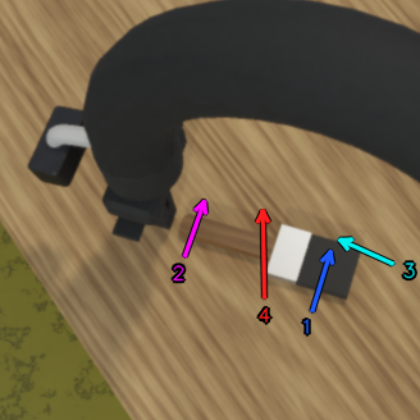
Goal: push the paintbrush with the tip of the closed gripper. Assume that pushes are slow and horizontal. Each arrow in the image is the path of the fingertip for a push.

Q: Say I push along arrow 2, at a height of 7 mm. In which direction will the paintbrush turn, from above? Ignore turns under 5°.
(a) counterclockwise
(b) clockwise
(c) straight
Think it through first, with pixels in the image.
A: The push goes from (184, 255) to (204, 201).
In the image, it goes mostly up.
The center of mass is at (281, 252).
The push's line passes left of the center of mass.
Pushing up, left of the center of mass, turns it clockwise.
Answer: b
